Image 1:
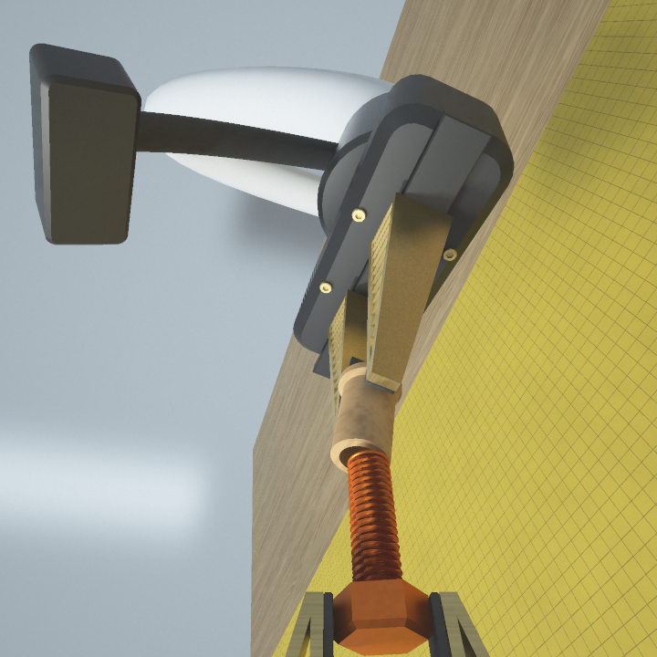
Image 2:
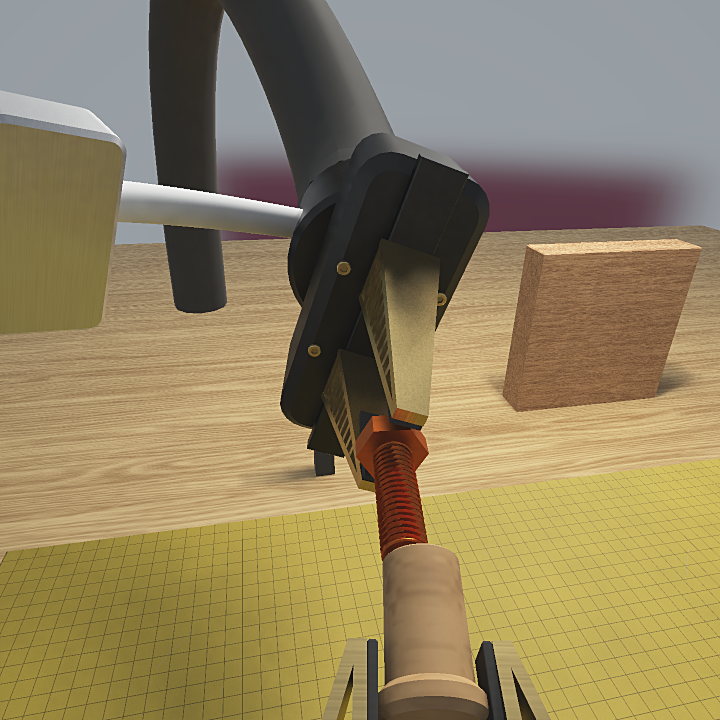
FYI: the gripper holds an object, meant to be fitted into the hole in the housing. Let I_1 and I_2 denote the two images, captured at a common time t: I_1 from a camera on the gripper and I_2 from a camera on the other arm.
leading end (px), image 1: [368, 461]
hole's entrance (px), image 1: [360, 459]
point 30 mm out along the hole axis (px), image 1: [342, 590]
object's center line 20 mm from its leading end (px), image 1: [375, 546]
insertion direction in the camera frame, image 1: [0.17, -0.62, 0.77]
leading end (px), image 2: [405, 556]
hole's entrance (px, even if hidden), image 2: [420, 562]
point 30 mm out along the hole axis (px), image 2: [411, 442]
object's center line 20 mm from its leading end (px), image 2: [396, 483]
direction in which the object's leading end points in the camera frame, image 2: [0.03, 0.51, -0.86]
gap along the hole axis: 2 mm
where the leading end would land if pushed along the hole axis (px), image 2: [405, 565]
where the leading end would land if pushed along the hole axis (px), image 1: [368, 455]

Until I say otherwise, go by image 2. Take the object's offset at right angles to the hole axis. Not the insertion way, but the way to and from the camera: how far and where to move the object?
1 mm closer to the camera

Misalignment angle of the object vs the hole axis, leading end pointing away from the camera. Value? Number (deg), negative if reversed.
-9

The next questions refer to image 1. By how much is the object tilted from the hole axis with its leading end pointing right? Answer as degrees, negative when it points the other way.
-10

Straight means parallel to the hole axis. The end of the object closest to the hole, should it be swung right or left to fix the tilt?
It should be swung right.

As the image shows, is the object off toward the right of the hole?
Yes

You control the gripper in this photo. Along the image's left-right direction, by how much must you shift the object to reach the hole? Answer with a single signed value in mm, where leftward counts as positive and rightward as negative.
+2 mm
